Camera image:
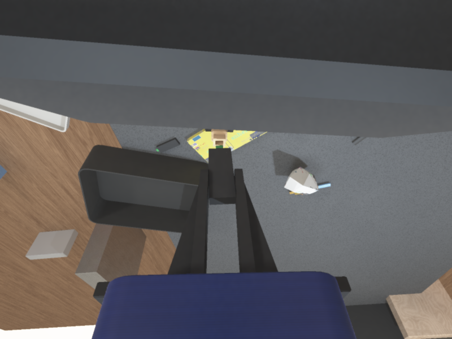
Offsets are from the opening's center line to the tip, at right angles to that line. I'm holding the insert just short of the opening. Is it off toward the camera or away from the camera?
It's off toward the camera.

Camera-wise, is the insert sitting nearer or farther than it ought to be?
nearer

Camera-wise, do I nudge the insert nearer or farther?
farther

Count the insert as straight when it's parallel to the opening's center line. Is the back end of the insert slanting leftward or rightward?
It slants rightward.

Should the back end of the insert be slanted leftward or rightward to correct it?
It should be slanted leftward.

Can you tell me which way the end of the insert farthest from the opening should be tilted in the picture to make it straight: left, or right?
Left
